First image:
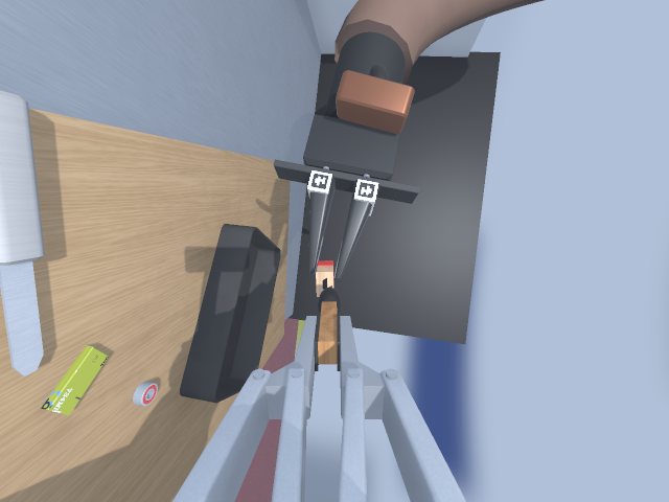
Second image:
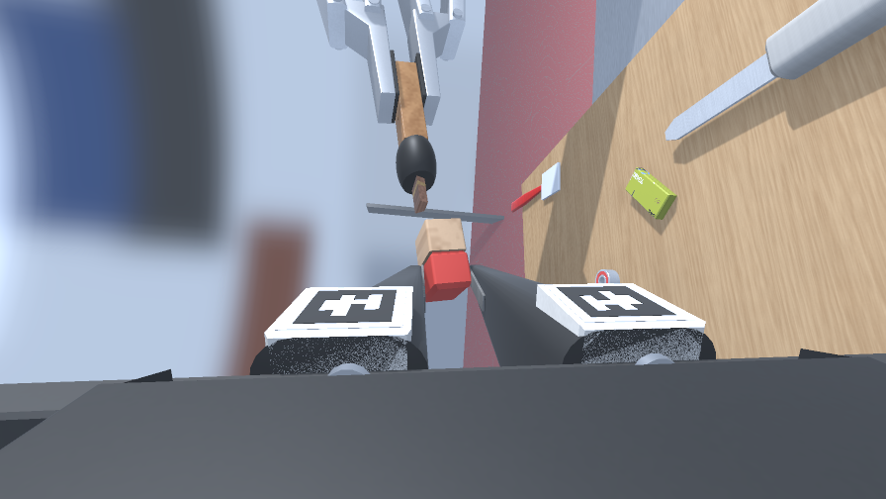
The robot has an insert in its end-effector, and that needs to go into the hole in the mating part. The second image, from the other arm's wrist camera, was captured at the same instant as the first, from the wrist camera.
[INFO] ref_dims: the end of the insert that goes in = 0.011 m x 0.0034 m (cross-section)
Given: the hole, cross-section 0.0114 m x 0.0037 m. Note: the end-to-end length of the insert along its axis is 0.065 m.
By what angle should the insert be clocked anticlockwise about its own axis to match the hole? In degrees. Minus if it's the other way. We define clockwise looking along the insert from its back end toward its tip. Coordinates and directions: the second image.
1
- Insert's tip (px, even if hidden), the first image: [330, 291]
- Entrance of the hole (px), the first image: [324, 284]
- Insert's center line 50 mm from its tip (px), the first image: [328, 334]
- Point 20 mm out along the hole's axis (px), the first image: [323, 297]
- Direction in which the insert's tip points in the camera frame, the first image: [0.00, -0.33, 0.94]
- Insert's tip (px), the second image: [421, 207]
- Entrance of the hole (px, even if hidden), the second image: [436, 231]
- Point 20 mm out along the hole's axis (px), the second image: [429, 183]
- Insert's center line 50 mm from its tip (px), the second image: [407, 102]
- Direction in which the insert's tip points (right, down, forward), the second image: [0.15, 0.93, -0.35]
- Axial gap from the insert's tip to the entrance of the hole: 10.3 mm
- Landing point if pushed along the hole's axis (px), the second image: [425, 232]
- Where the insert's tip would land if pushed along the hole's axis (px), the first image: [330, 285]

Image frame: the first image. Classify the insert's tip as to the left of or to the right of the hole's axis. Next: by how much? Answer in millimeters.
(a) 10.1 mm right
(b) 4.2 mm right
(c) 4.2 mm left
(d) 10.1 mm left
b

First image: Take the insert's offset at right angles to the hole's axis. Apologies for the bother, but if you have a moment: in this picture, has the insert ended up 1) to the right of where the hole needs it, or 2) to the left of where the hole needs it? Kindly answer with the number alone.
1

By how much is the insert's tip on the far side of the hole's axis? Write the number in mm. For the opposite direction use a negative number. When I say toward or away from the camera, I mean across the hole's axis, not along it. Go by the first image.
0.3
